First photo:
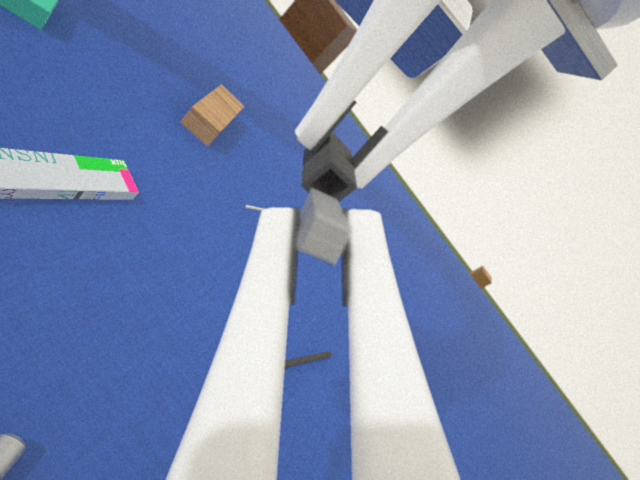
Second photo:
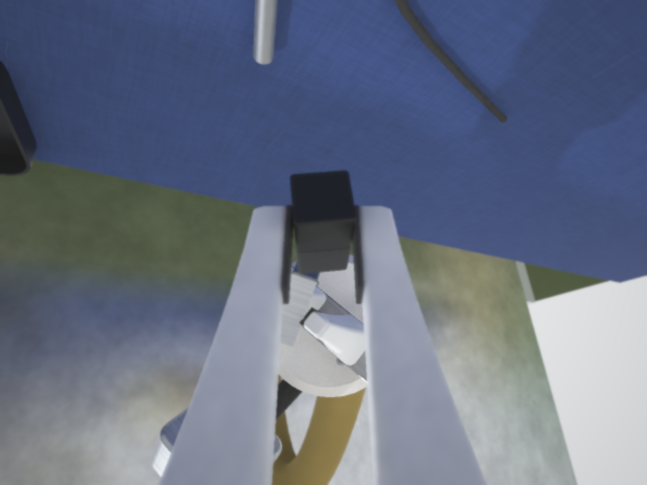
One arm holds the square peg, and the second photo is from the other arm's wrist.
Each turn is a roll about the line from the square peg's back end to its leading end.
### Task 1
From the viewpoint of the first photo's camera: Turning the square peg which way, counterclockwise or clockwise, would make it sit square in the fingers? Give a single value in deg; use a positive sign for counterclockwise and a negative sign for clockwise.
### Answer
24

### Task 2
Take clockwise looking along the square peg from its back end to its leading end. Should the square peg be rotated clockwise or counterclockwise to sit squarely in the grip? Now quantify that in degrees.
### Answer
24° counterclockwise

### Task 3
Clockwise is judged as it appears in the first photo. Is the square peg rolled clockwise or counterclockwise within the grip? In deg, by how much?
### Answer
24° clockwise

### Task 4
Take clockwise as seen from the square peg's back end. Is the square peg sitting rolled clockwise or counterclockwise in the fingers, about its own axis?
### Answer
Clockwise
